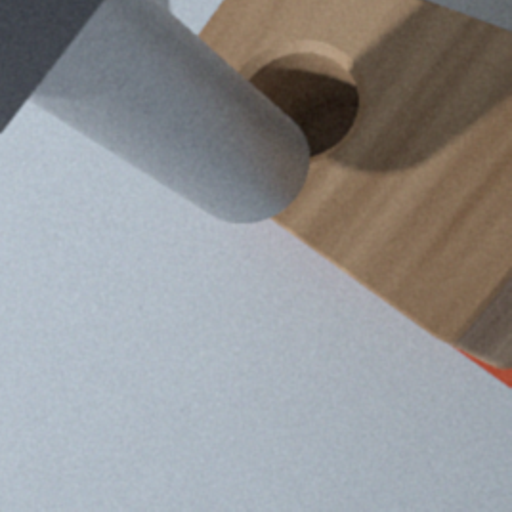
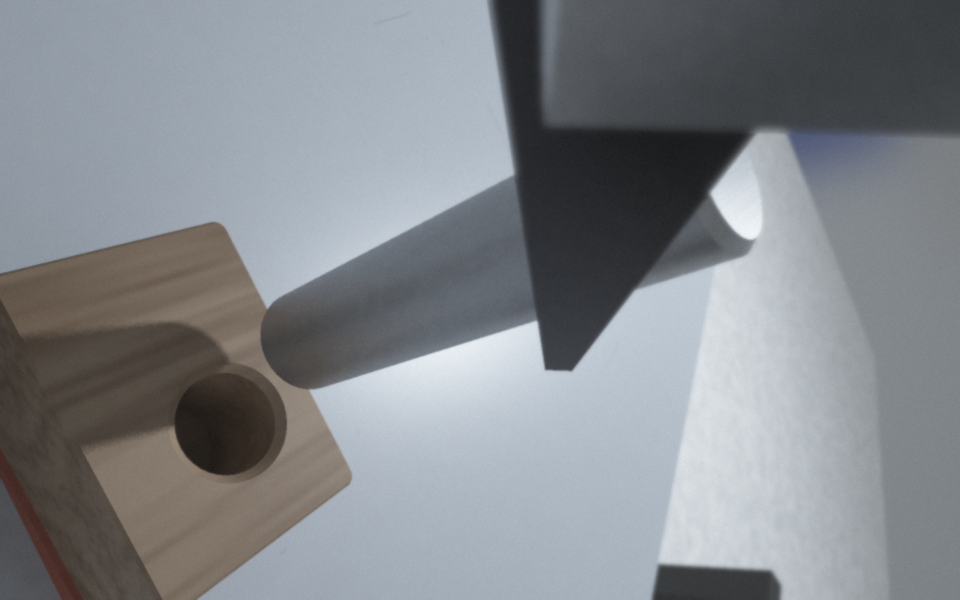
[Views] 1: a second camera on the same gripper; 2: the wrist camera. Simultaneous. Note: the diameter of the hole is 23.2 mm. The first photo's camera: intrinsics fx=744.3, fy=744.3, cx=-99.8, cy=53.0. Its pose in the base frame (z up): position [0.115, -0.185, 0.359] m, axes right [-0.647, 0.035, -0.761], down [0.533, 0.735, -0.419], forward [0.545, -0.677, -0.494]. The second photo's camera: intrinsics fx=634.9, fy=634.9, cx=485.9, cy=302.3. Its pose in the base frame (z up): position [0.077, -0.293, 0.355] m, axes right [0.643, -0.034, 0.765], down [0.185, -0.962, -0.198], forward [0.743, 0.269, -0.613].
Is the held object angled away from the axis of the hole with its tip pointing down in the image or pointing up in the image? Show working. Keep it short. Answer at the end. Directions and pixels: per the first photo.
Tip at [248, 166]
50 mm back along its center line: [96, 52]
If it were straight, that would be at [100, 71]
The difference has a component of 20.4 px up in the image
At about 6.0 px/mm, that's 20.4 / 6.0 = 3.4 mm
Its tail end leans asin(3.4 / 50) = 4° that way, so its tip points down in the image
So: down
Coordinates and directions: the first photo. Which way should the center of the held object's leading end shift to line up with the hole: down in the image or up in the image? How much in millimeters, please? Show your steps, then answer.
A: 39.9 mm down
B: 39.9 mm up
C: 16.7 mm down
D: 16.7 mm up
Tip at [248, 166], hole at [291, 101]
Gap along the axis ≈ 15.3 mm
Pushed straight in, it lands at [281, 187]
Its miss has a component of 79.9 px down in the image
Scale that way ≈ 4.78 px/mm
Offset = 79.9 / 4.78 = 16.7 mm
So: D
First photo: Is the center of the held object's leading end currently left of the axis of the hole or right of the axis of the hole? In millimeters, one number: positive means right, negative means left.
-6.5
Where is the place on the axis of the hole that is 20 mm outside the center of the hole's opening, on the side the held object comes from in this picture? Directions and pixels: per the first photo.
[250, 66]
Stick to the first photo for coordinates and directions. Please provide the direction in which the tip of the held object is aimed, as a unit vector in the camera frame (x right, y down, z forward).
[0.71, 0.42, 0.56]
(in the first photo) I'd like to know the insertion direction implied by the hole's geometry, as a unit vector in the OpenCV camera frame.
[0.71, 0.37, 0.60]
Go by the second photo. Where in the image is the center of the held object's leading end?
[303, 341]
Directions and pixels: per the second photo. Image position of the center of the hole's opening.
[231, 421]
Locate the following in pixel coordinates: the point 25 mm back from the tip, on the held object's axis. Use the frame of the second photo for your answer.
[369, 314]
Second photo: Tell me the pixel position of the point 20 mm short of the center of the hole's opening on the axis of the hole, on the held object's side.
[277, 401]
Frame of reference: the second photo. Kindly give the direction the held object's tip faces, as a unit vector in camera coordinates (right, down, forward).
[-0.71, 0.26, 0.65]
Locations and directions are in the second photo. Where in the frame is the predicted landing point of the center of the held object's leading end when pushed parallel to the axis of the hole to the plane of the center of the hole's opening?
[269, 359]
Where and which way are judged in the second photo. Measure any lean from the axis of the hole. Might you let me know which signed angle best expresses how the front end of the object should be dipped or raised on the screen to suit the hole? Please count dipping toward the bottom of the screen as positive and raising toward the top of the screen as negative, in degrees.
+3°
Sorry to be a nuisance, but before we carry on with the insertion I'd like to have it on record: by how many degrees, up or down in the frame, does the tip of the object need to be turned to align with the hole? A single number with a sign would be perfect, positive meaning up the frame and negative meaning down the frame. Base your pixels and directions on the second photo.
-3°
